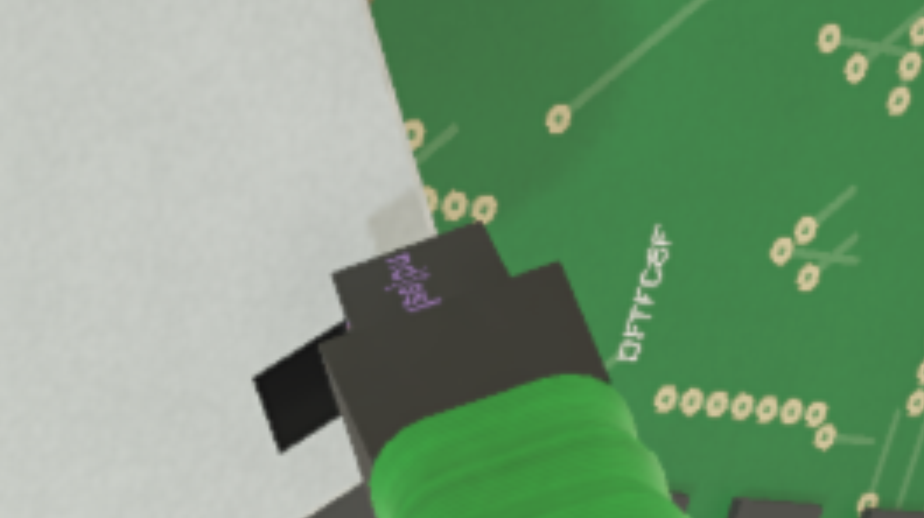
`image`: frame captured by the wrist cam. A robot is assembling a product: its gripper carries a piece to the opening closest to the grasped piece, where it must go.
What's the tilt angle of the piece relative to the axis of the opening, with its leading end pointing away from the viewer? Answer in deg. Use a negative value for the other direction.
18.1

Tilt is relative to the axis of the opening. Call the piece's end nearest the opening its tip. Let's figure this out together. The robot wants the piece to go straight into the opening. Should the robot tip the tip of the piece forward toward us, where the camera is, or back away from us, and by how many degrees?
Forward toward us, 18.1 degrees.

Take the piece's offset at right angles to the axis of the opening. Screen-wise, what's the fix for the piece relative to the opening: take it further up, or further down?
Take it further down on the screen.

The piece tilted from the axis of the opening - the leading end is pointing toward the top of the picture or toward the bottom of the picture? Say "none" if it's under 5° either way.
Up

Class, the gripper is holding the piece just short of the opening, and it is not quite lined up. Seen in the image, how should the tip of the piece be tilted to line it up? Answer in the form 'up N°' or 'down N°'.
down 18.7°

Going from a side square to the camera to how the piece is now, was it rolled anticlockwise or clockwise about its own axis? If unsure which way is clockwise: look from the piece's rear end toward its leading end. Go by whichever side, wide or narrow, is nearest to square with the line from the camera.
Clockwise
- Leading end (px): (414, 279)
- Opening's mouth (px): (331, 375)
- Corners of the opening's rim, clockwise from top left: (251, 377), (384, 293), (409, 372), (279, 455)
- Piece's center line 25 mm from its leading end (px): (506, 488)
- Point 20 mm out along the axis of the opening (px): (541, 473)
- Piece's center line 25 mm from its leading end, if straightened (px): (712, 397)
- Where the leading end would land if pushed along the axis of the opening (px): (365, 260)
